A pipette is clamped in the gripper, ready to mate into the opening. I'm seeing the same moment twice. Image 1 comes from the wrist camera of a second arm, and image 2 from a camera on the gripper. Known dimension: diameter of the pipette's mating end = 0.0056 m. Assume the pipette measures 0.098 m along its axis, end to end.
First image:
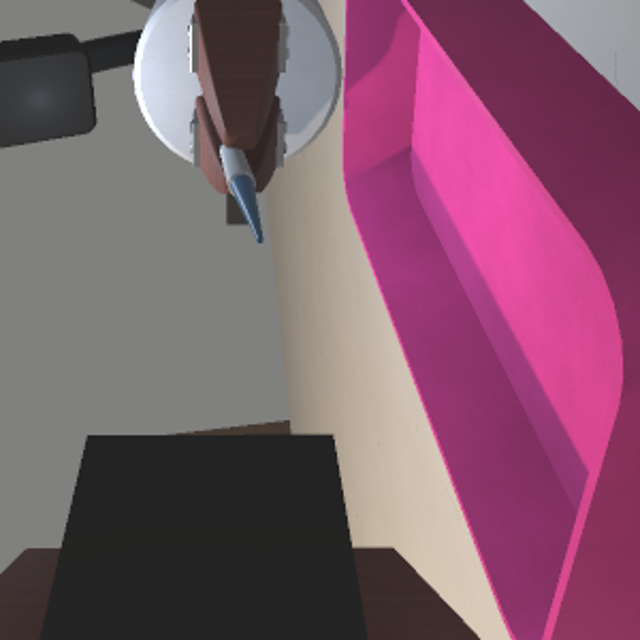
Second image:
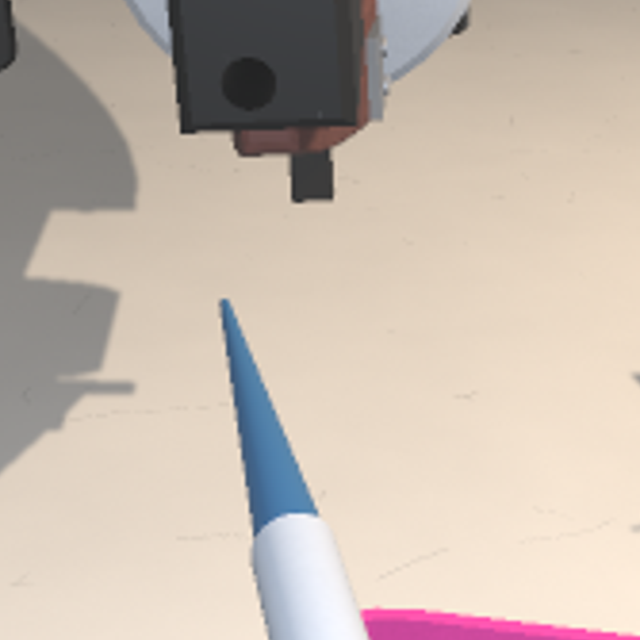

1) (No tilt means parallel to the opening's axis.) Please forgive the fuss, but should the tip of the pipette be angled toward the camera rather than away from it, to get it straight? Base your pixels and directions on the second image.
Yes

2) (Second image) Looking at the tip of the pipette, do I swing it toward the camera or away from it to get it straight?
Toward

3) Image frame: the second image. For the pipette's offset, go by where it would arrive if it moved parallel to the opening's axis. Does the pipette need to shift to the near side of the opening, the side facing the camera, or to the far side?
near

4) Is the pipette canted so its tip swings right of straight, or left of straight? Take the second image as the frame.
Left

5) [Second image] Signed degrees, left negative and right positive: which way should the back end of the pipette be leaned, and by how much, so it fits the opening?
-11°

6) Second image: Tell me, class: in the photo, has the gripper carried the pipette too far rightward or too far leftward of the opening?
It has carried it too far rightward.

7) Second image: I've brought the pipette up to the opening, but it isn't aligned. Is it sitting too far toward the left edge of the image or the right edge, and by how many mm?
The right edge, 3.9 mm

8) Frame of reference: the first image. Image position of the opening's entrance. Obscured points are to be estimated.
[249, 504]

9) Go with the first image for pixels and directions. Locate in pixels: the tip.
[260, 240]

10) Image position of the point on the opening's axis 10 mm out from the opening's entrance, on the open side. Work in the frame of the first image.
[247, 438]

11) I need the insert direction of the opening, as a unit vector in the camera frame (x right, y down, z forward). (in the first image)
[0.00, 0.35, -0.94]

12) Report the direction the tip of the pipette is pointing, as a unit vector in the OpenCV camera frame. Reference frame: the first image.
[0.06, 0.14, -0.99]

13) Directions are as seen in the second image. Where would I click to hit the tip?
[224, 303]

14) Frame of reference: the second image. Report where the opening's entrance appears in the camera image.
[248, 84]

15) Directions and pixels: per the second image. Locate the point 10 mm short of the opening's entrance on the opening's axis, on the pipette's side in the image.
[242, 106]

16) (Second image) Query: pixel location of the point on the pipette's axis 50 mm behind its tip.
[295, 558]

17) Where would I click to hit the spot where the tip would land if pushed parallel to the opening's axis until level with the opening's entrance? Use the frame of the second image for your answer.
[271, 104]

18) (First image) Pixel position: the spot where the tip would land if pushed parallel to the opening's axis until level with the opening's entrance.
[280, 526]

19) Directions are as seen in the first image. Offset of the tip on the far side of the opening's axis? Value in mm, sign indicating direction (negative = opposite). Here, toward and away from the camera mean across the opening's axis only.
3.2
